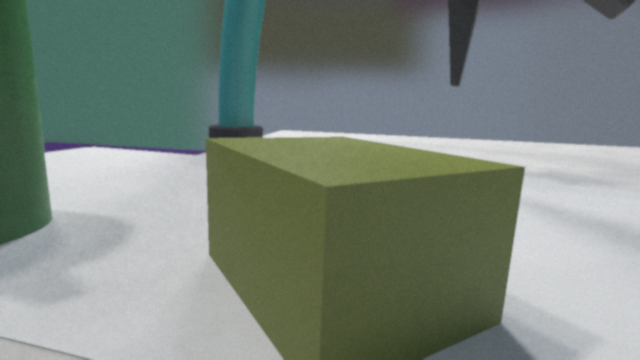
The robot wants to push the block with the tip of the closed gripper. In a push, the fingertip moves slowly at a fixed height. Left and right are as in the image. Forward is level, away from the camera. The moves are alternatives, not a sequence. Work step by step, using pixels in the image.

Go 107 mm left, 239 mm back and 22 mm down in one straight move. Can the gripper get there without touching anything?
Path of the gripper's tip: (455, 86) to (379, 112)
Height above the table: 82 mm to 60 mm
Nothing is in the way.
Answer: Yes

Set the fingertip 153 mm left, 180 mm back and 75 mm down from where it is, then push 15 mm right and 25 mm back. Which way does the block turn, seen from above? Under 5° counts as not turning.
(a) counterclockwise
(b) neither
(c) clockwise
Center of mass: (335, 219)
Path: (261, 215) to (286, 234)
Looking along the push, its line passes 1 mm right of the center of mass.
That leaves almost no lever to turn it.
Answer: b

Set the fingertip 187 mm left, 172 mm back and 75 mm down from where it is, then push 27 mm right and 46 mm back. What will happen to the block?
Center of mass: (335, 219)
Path: (197, 208) to (228, 244)
Looking along the push, its line passes 27 mm right of the center of mass.
Pushing on the right turns it counterclockwise.
Answer: It slides, and turns counterclockwise by about 15° (seen from above).

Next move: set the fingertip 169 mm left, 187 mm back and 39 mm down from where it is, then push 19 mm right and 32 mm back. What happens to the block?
Center of mass: (335, 219)
Path: (222, 143) to (252, 154)
Looking along the push, its line passes 19 mm right of the center of mass.
Pushing on the right turns it counterclockwise.
Answer: It slides, and turns counterclockwise by about 10° (seen from above).
